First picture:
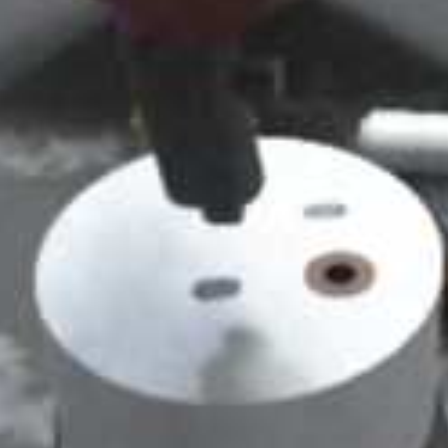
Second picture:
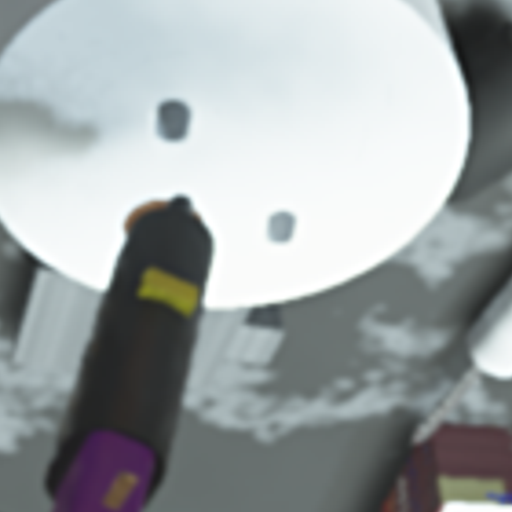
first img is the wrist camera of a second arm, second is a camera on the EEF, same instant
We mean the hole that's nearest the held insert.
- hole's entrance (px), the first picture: (216, 288)
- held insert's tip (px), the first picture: (224, 216)
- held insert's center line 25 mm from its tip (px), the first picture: (184, 70)
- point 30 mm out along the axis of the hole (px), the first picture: (201, 78)
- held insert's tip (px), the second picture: (177, 212)
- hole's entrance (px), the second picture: (172, 123)
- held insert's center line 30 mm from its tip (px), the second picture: (111, 450)
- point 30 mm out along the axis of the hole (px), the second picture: (189, 369)
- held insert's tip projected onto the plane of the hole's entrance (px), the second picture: (171, 134)
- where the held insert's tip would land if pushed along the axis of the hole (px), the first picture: (228, 286)
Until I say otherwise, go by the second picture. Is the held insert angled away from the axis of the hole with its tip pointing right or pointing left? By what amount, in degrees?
right, 12°
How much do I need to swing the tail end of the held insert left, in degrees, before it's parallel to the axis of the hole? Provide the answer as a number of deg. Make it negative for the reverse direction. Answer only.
-12
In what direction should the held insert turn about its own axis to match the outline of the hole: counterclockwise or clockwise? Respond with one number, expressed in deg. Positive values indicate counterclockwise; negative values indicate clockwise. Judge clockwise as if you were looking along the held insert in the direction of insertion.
19
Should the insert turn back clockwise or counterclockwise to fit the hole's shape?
counterclockwise
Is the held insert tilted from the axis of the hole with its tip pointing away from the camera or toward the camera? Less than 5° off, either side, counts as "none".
away
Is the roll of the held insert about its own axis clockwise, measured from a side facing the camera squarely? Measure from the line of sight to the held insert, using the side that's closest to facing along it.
yes
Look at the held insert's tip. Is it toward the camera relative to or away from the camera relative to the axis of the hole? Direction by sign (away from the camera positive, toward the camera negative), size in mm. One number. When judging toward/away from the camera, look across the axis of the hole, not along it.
1.5
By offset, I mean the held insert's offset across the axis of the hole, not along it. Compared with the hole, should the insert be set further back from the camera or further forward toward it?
Further forward
